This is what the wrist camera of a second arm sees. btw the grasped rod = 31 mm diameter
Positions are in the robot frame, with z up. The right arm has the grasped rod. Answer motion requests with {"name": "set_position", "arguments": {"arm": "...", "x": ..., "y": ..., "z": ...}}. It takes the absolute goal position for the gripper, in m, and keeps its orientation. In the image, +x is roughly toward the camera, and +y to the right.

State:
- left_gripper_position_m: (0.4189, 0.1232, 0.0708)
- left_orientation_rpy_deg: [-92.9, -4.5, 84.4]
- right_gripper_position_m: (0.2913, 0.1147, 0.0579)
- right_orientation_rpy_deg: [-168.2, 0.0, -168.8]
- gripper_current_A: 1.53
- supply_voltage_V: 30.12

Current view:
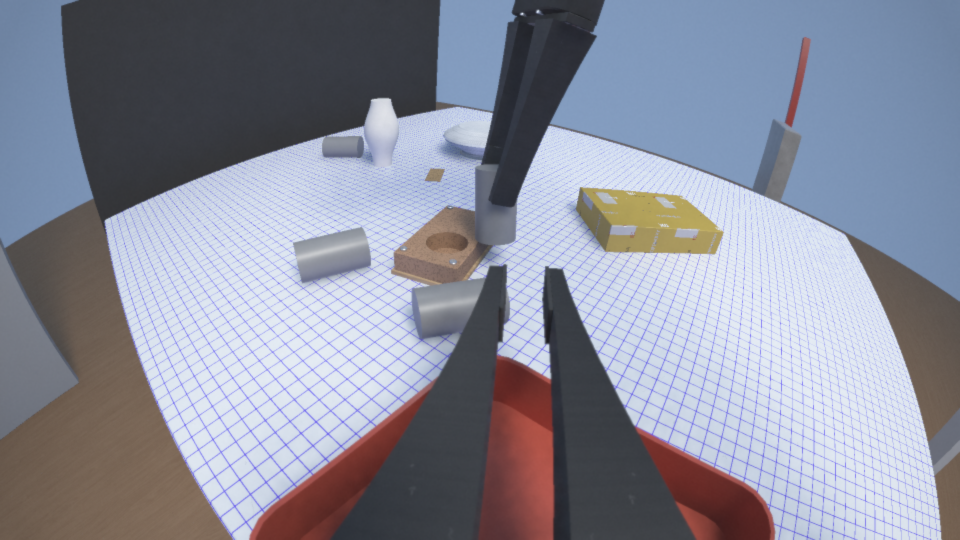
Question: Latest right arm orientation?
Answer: [-168.2, 0.0, -168.8]
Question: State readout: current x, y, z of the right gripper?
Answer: (0.2913, 0.1147, 0.0579)
